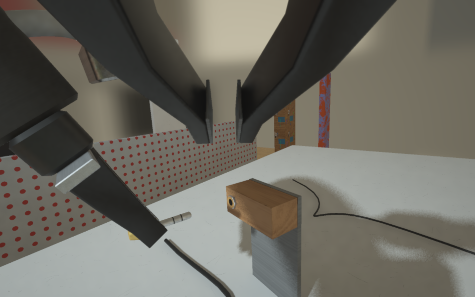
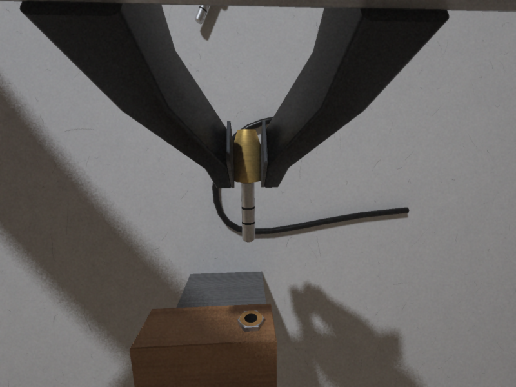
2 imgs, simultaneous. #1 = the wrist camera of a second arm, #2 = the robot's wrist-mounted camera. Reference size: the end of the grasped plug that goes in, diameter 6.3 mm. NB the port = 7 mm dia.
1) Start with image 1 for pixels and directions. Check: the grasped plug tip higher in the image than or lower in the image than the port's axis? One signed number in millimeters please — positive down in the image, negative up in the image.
-1.0

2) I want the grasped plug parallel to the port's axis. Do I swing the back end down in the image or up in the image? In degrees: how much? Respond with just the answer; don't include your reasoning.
0°

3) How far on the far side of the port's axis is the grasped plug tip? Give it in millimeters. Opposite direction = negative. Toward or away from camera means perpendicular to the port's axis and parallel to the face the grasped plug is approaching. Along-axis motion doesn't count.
-1.0

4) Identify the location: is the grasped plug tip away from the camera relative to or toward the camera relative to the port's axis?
Toward
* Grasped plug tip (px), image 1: [190, 214]
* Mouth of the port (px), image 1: [230, 202]
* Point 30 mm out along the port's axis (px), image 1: [204, 210]
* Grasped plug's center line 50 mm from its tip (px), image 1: [133, 233]
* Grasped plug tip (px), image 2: [248, 240]
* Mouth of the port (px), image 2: [251, 318]
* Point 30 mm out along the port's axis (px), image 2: [250, 266]
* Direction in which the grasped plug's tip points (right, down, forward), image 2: [0.01, 0.98, 0.20]
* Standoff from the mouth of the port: 44.9 mm
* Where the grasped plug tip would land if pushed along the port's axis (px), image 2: [250, 319]
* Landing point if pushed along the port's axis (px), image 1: [230, 201]

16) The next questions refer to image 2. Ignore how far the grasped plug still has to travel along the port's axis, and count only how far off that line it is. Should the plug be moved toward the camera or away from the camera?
away from the camera

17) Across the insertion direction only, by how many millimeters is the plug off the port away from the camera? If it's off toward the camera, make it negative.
-1.4 mm
